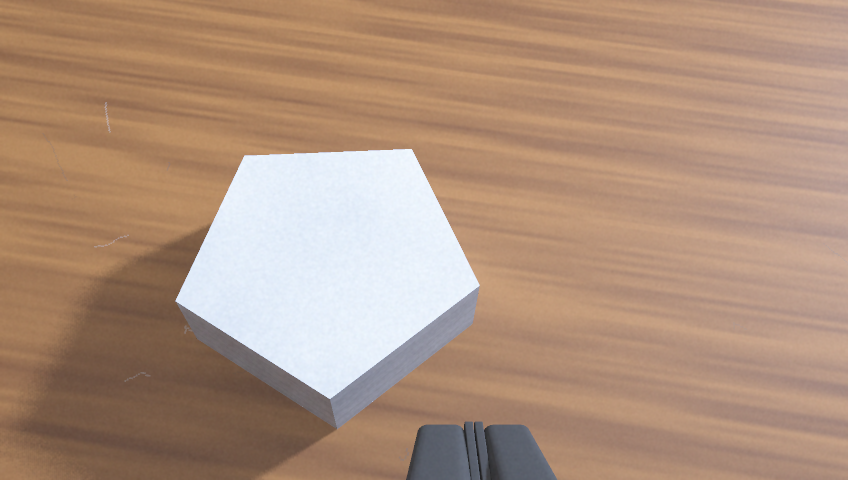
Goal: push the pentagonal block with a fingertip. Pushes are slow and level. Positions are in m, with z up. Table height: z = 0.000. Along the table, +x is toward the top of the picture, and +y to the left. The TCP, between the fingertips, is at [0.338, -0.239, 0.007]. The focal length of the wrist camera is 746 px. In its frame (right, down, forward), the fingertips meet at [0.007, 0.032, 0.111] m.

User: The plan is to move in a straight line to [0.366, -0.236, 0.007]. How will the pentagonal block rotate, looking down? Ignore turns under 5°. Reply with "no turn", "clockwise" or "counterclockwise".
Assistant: counterclockwise

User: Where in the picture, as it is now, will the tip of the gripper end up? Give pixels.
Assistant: [447, 290]

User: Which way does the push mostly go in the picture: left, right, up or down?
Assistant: up

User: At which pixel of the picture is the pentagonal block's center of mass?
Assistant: [332, 272]
